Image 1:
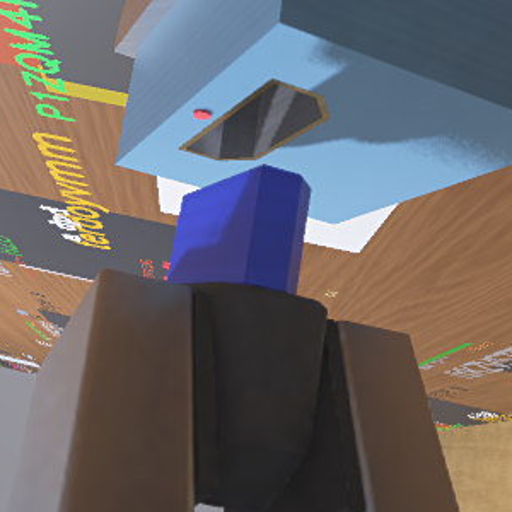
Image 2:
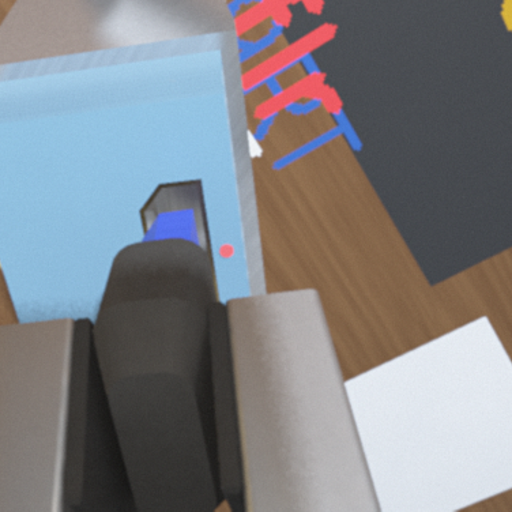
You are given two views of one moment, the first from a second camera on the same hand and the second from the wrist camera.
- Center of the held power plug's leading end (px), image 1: [247, 188]
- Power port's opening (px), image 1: [255, 129]
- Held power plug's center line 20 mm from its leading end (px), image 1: [217, 372]
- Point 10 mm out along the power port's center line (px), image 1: [245, 212]
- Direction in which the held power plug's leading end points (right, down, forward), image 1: [0.18, -0.95, 0.24]
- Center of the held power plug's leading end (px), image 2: [179, 284]
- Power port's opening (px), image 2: [180, 254]
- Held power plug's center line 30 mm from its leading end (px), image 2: [164, 442]
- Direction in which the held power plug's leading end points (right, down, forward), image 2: [0.10, -0.38, 0.92]
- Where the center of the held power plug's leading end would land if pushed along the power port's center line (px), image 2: [181, 255]
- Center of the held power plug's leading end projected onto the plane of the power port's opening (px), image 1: [254, 129]
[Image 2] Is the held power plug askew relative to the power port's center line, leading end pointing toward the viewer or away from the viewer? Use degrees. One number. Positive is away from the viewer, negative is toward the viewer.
6
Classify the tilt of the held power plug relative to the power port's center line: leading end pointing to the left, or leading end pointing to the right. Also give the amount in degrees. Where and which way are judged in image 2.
Right, 1 degree
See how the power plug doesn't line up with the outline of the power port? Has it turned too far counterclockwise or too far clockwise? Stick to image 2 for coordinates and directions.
counterclockwise
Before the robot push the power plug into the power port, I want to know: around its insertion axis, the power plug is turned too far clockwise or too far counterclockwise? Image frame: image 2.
Too far counterclockwise
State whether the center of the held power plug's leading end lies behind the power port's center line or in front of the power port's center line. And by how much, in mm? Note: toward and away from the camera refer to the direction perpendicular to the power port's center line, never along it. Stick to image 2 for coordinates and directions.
0.0 mm
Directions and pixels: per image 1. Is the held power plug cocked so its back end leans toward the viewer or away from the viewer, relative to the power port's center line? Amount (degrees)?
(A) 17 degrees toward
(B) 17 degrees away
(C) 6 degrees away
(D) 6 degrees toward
C
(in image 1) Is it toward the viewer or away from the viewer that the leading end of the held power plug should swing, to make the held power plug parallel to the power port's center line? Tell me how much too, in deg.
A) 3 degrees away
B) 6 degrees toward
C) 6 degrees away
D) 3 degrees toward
C
